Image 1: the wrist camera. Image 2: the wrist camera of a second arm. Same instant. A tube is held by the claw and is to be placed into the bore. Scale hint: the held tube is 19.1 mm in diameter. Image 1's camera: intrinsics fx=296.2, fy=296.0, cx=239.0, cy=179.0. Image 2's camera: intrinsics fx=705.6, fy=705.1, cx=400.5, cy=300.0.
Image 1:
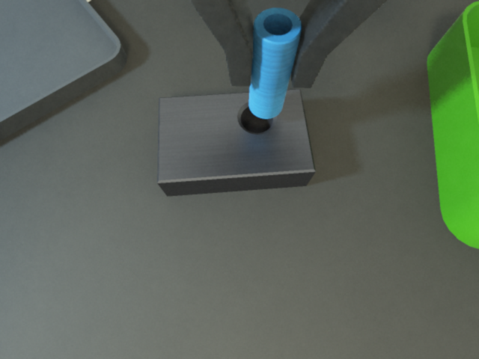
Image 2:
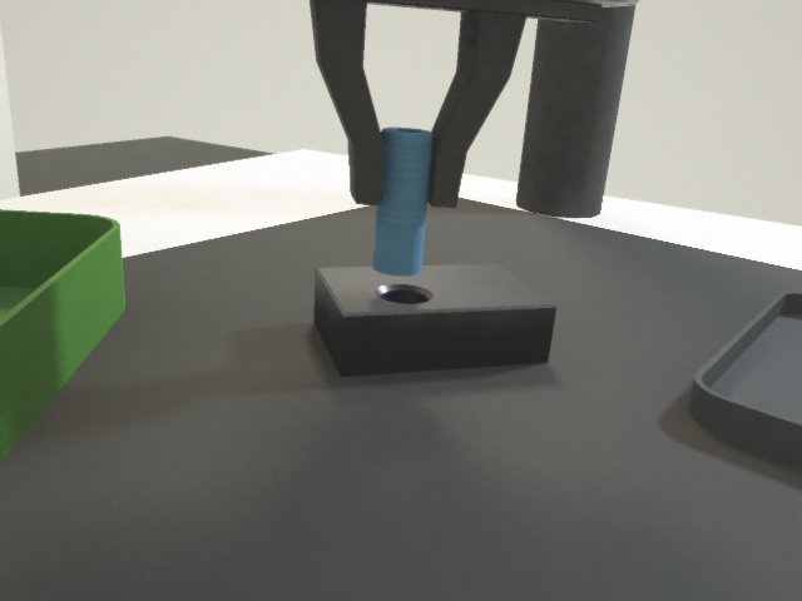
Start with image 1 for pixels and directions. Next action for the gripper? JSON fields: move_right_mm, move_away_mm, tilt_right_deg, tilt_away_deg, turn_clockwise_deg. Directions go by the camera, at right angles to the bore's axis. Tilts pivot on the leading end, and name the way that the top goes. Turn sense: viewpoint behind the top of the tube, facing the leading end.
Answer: {"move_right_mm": -4.0, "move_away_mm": -2.0, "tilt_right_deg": 0, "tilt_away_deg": 0, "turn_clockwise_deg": 0}
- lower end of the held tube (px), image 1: (265, 104)
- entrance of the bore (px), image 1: (257, 117)
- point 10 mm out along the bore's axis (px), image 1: (258, 107)
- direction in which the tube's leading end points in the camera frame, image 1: [-0.01, 0.35, 0.94]
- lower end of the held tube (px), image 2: (397, 268)
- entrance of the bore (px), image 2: (404, 293)
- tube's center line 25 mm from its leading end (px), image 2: (401, 206)
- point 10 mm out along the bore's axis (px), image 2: (406, 270)
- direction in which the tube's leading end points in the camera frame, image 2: [-0.07, 0.94, 0.34]
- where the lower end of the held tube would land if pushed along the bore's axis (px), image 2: (395, 295)
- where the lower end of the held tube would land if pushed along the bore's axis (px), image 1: (264, 115)
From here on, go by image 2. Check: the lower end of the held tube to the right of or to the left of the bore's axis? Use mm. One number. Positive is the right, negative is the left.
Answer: -3.8
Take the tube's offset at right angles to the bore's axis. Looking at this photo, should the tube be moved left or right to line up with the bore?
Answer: It should be moved right.
